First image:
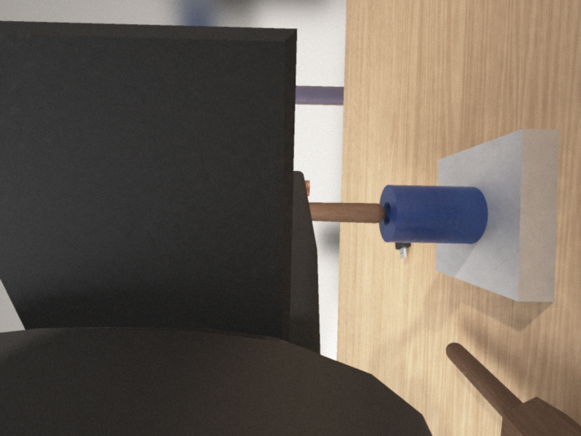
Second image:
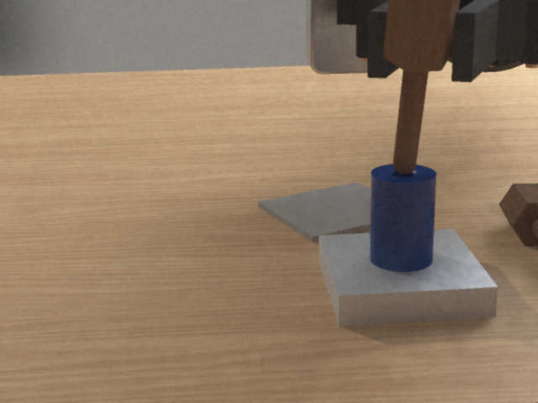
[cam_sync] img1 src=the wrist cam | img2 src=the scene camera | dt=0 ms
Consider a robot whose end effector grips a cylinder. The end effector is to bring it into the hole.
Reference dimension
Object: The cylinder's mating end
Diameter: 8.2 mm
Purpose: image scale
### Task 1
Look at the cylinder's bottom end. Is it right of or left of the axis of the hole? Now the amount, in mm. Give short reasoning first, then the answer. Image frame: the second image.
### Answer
Tip at [403, 171], hole at [403, 172]
Gap along the axis ≈ 0.5 mm
Pushed straight in, it lands at [403, 172]
Its miss has a component of 0.1 px left
Scale that way ≈ 2.84 px/mm
Offset = 0.1 / 2.84 = 0.0 mm
Answer: 0.0 mm
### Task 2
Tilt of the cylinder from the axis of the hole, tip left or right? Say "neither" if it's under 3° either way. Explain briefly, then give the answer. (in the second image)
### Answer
Tip at [403, 171]
50 mm back along its center line: [418, 48]
If it were straight, that would be at [407, 30]
The difference has a component of 11.3 px right
At about 3.11 px/mm, that's 11.3 / 3.11 = 3.6 mm
Its rear end leans asin(3.6 / 50) = 4° that way, so its tip points left
Answer: left
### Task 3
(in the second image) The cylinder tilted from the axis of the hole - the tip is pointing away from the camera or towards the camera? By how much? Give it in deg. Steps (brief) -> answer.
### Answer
If it were straight, the cylinder would be seen about 73° from end-on
It's seen about 52° from end-on
Its rear end leans 73 - 52 = 21° towards the camera, so its tip points away from the camera
Answer: 21° away
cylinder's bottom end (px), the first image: [385, 213]
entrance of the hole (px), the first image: [386, 213]
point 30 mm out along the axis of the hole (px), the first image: [312, 212]
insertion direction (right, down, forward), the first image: [1.00, 0.02, 0.01]
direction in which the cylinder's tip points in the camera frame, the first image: [0.94, 0.03, -0.35]
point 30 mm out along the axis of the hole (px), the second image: [405, 90]
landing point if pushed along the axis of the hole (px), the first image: [386, 213]
